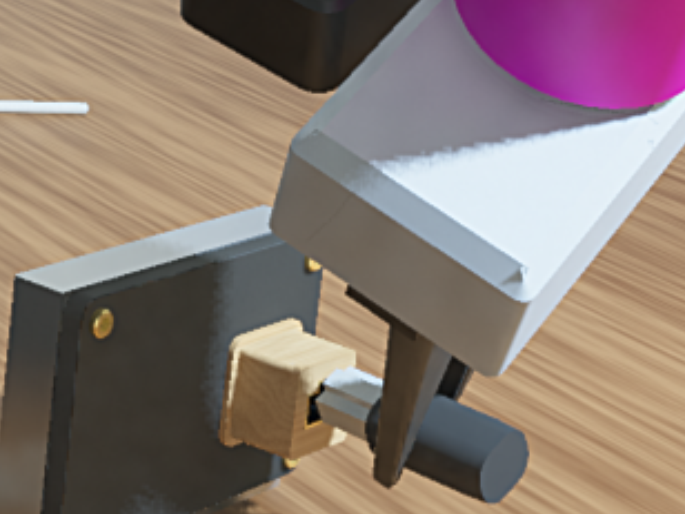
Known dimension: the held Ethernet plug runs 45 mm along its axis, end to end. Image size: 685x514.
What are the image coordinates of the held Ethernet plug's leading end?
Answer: (335, 393)
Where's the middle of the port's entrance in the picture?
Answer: (323, 405)
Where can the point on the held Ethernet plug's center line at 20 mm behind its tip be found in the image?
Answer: (407, 425)
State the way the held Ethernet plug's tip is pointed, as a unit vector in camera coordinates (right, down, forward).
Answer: [-0.67, -0.21, 0.71]
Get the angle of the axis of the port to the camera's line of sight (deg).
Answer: 60
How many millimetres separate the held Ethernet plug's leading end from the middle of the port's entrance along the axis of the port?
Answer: 2 mm
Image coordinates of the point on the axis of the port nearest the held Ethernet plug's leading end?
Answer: (331, 408)
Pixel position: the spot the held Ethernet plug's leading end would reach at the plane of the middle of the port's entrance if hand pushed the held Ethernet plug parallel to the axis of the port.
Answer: (326, 390)
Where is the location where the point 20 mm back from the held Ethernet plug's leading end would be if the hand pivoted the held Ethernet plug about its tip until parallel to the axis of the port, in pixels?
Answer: (413, 422)
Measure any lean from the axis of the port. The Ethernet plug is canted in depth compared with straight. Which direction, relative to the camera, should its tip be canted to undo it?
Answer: Toward the camera
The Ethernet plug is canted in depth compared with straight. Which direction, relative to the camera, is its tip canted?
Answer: Away from the camera
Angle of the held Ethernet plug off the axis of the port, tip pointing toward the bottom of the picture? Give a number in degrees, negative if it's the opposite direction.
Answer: -3
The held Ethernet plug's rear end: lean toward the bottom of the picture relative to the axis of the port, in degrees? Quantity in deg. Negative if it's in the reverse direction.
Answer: 3
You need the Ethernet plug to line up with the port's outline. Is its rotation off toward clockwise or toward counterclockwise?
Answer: It's off toward counterclockwise.
